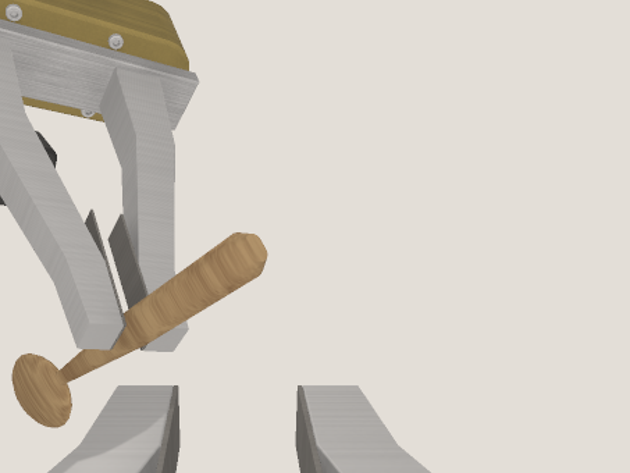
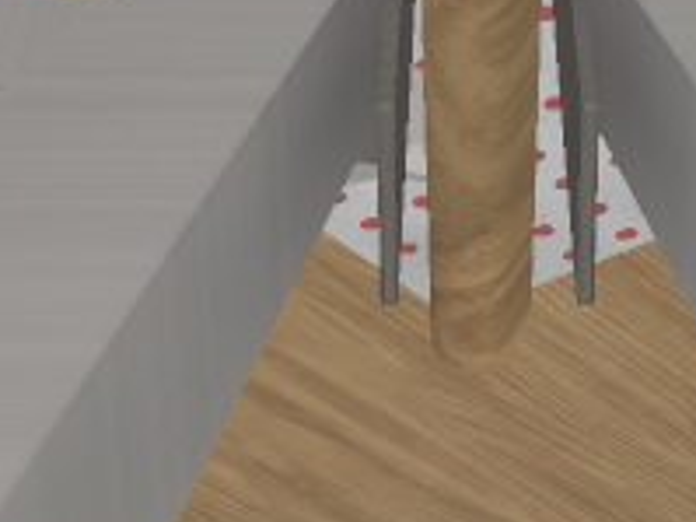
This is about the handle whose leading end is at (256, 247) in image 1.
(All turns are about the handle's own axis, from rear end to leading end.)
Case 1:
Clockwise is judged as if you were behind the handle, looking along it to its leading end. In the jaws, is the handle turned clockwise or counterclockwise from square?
Clockwise

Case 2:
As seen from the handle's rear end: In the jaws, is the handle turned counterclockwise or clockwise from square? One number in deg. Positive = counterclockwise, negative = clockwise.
-28.5

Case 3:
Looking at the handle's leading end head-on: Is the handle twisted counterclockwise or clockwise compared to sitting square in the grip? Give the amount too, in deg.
Counterclockwise, 28.5 deg

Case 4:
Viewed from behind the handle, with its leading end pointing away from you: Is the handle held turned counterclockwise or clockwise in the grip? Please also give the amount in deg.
Clockwise, 28.5 deg
